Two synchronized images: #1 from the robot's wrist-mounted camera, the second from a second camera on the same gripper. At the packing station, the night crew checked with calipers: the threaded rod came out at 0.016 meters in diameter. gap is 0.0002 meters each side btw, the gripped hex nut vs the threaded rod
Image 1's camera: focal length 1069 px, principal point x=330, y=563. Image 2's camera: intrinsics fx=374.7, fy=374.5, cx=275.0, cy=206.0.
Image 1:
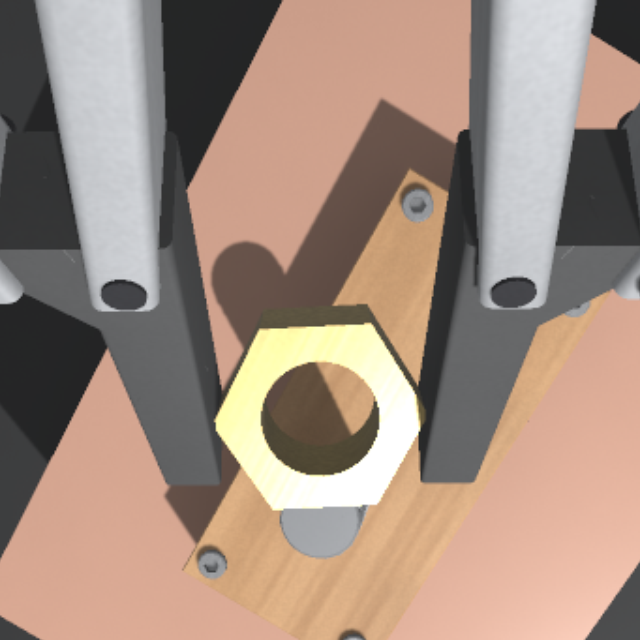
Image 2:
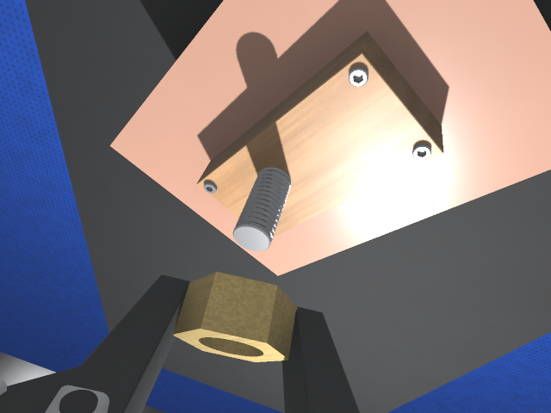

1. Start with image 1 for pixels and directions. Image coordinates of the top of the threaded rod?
x=319, y=519
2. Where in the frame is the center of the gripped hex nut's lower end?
x=320, y=393
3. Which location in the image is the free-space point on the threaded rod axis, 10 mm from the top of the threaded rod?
x=312, y=531
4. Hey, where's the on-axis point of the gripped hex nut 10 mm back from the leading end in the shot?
x=320, y=412
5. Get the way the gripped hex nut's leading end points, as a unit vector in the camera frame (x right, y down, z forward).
[-0.01, -0.42, 0.91]
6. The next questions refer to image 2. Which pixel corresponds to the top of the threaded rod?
x=251, y=239
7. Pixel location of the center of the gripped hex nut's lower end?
x=243, y=294
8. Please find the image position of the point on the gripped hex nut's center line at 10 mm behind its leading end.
x=234, y=332
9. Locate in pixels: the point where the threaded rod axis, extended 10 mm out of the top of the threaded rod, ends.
x=243, y=259
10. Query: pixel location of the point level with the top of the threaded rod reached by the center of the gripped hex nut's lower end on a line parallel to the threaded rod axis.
x=279, y=196
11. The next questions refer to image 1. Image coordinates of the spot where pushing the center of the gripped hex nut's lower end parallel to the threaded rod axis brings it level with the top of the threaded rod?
x=345, y=371
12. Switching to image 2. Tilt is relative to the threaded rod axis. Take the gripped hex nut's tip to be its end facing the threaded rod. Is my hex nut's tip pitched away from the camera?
No.
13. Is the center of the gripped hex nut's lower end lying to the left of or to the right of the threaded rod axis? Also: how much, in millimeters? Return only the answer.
right, 3.9 mm
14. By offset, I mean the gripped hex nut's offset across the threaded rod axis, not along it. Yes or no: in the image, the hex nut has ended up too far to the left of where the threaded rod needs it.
No
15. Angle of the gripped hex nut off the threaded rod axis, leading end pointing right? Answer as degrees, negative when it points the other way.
-7
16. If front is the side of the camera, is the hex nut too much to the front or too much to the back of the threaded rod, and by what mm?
Too much to the front, 28.1 mm.
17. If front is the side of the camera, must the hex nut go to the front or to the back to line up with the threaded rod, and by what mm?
To the back, 28.1 mm.
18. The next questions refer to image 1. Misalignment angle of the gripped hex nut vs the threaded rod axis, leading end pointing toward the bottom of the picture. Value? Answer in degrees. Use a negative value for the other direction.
-10
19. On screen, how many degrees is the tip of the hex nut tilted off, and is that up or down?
10°, up
